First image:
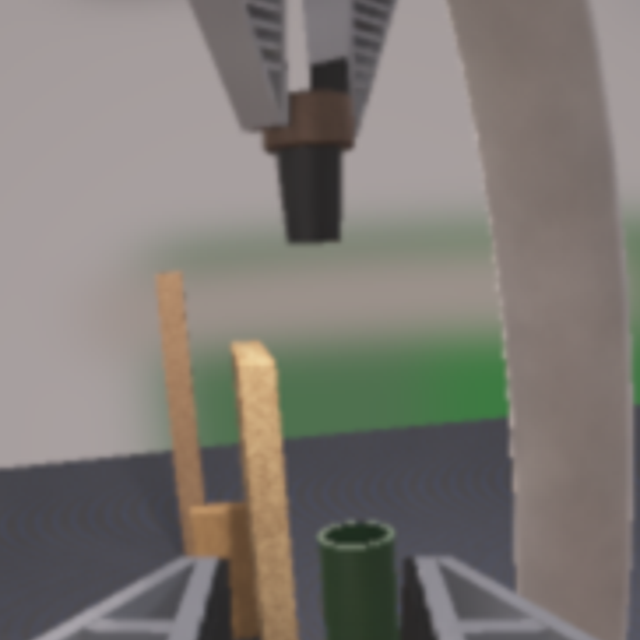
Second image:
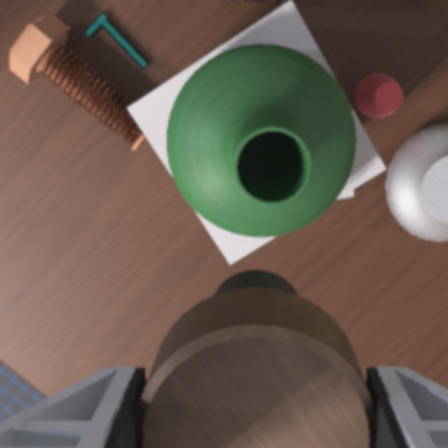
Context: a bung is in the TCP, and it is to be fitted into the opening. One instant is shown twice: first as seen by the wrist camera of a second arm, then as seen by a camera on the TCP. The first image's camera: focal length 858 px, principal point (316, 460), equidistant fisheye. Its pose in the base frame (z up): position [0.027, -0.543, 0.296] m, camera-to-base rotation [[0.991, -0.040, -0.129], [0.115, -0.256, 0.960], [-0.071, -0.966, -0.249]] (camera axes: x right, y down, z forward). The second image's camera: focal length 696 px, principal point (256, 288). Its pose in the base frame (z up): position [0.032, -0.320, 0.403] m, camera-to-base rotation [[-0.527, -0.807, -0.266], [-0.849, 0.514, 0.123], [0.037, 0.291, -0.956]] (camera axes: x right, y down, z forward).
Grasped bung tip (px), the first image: (314, 243)
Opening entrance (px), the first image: (356, 533)
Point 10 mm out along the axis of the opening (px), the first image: (354, 499)
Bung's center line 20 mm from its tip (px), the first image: (310, 172)
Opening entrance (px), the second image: (272, 167)
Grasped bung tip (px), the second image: (255, 314)
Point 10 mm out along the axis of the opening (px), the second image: (275, 172)
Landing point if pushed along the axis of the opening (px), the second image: (244, 217)
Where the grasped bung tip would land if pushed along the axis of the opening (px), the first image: (333, 519)
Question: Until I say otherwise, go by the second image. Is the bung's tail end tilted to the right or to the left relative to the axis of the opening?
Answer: Left
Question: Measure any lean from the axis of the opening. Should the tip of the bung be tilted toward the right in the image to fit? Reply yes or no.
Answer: no
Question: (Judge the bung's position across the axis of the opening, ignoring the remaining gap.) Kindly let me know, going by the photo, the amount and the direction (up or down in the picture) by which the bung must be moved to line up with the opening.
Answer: Up, 13.7 mm
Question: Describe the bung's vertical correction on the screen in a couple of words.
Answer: Move it up
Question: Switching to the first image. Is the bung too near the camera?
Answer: No
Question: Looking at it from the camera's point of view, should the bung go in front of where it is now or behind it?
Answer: front
